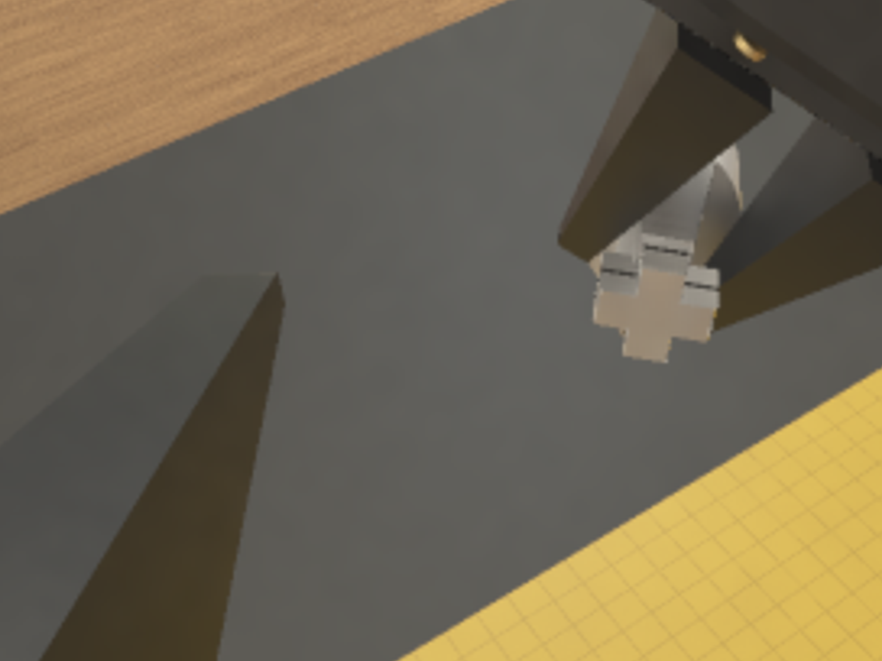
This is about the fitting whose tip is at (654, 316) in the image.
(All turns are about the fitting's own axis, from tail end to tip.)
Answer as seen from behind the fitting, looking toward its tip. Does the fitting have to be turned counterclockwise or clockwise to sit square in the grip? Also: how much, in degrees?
26° counterclockwise

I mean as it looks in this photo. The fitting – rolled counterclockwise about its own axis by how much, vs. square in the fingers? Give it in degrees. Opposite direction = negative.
26
